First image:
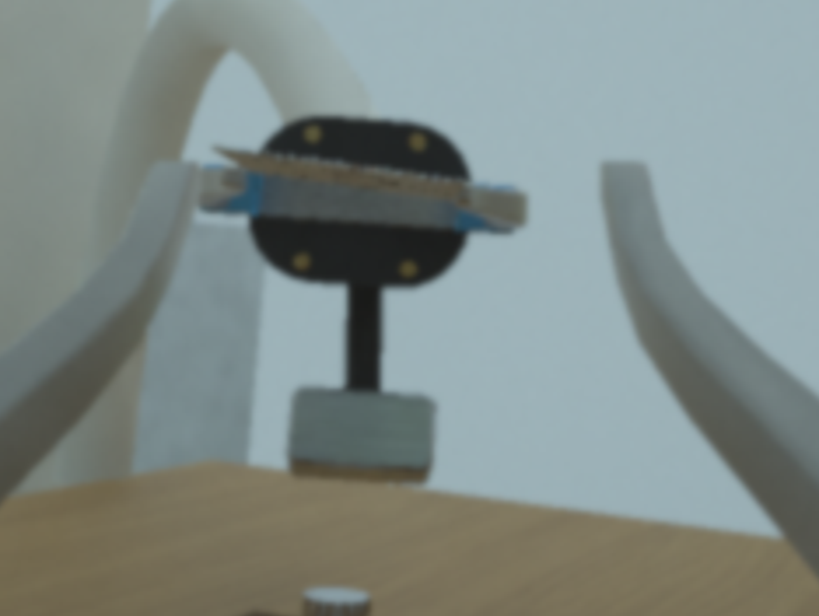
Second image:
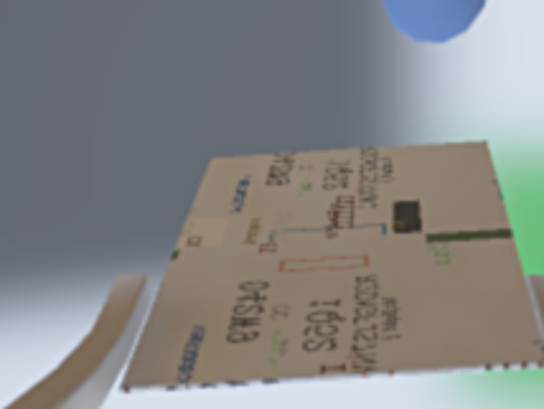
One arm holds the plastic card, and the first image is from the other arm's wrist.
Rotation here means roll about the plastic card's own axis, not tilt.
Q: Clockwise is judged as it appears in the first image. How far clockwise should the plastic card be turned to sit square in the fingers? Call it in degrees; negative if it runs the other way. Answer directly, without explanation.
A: -4
